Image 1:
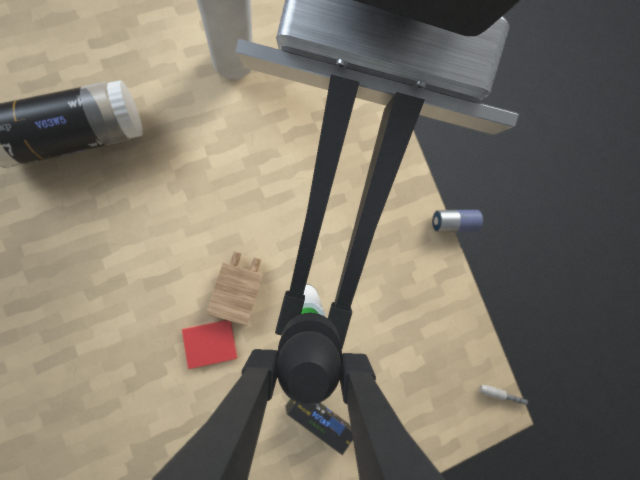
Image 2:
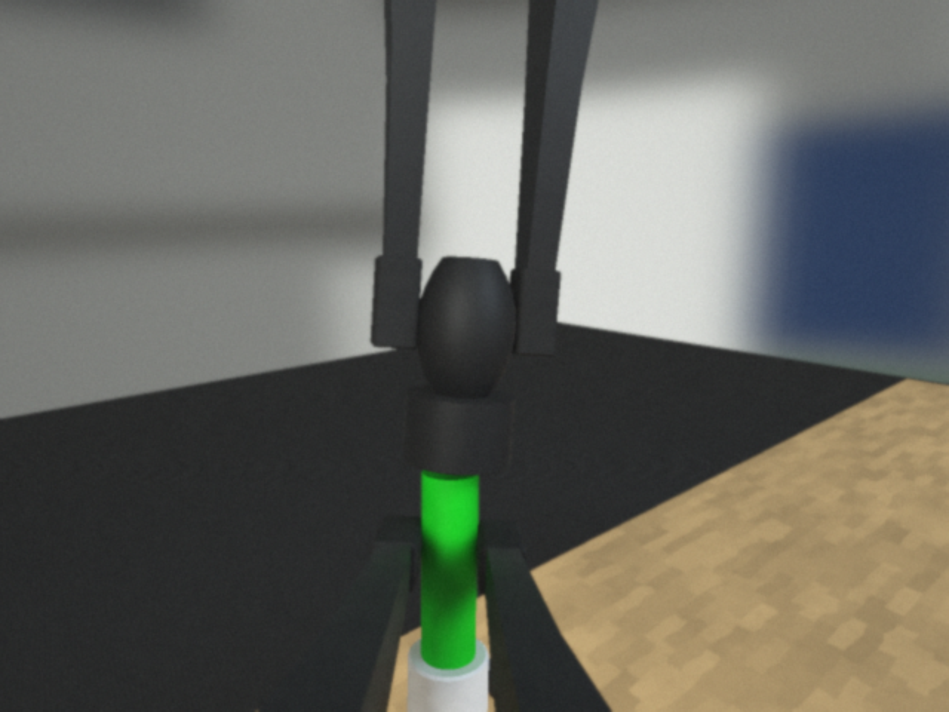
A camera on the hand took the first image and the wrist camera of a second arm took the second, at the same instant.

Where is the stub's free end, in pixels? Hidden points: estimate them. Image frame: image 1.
(311, 343)

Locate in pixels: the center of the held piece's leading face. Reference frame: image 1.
(310, 341)

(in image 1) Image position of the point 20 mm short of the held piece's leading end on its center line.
(309, 356)

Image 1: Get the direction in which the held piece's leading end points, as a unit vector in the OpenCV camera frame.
[0.00, -0.01, 1.00]

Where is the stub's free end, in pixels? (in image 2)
(450, 471)

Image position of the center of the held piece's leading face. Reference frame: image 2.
(456, 459)

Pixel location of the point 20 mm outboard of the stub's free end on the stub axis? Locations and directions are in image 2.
(451, 387)

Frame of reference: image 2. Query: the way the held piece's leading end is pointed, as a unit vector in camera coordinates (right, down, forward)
[-0.07, 0.99, 0.10]

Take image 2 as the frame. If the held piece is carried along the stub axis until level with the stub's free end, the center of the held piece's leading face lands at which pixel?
(456, 474)

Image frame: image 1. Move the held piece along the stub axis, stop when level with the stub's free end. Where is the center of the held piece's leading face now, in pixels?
(309, 339)

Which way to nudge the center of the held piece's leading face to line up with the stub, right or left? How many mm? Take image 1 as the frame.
0.6 mm right

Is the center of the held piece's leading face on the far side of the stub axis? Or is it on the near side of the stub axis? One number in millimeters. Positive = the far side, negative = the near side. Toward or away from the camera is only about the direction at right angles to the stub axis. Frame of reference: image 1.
-2.2

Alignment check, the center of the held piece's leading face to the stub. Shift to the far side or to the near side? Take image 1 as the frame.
Far side
